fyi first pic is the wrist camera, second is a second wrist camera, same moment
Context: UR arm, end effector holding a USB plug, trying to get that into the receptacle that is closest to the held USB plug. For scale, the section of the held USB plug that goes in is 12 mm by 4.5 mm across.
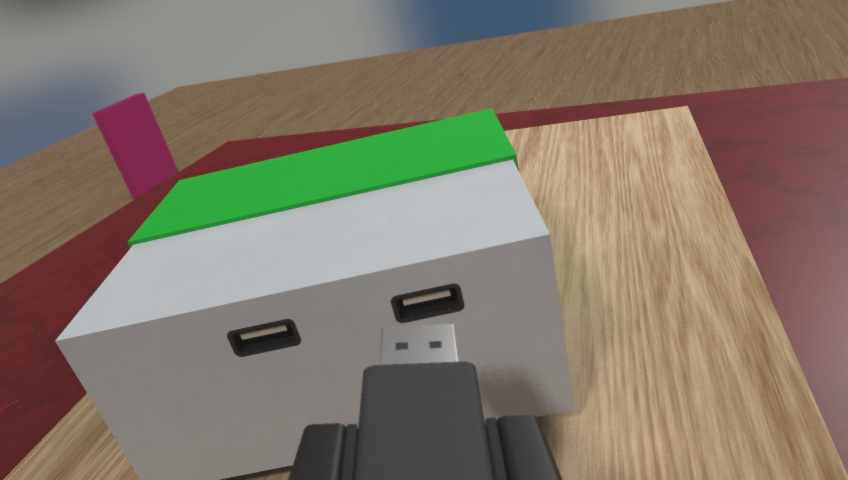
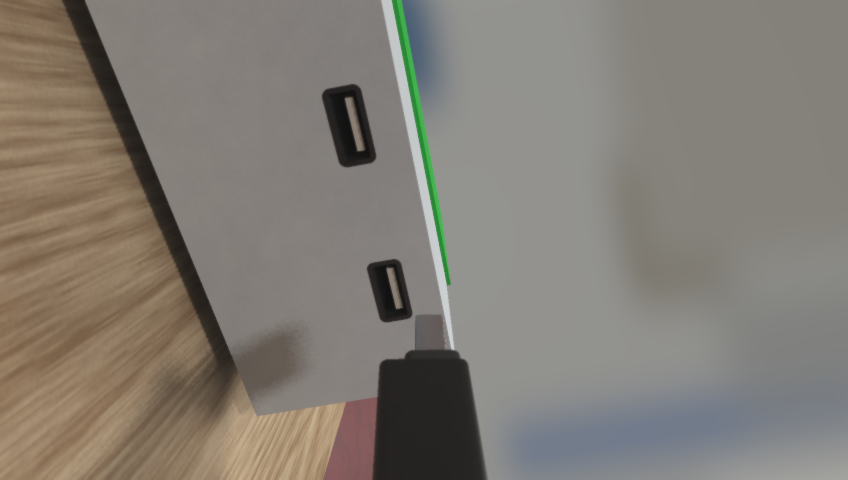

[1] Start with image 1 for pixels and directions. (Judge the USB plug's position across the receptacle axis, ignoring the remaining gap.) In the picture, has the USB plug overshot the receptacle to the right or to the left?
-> It has overshot to the left.
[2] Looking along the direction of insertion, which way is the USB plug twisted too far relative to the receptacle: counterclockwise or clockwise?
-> clockwise
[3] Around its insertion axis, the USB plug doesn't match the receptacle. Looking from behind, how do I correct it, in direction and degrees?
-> Counter-clockwise by 11°
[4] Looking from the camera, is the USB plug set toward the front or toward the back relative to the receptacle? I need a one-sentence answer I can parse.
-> It is set toward the front.
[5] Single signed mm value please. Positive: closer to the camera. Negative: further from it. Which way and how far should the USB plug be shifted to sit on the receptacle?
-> -6.8
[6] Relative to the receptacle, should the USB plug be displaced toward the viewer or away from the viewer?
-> Away from the viewer
